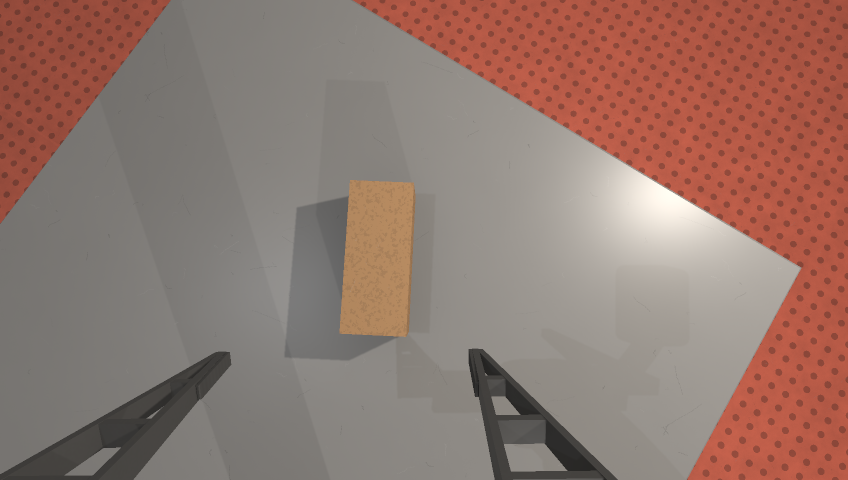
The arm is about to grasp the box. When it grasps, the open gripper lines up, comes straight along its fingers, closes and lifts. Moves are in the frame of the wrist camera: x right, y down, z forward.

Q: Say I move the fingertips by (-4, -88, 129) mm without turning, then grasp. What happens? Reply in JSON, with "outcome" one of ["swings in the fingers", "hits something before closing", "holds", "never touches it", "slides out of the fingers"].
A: {"outcome": "never touches it"}

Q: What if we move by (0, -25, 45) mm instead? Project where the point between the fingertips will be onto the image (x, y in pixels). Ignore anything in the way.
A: (365, 276)

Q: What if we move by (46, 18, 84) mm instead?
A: (458, 350)

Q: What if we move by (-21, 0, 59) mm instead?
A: (326, 325)

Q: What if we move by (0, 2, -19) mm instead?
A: (339, 379)

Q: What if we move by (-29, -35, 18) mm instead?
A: (283, 259)

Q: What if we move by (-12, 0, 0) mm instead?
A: (315, 356)

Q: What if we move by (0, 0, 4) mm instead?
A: (351, 354)

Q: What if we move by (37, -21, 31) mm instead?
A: (447, 289)
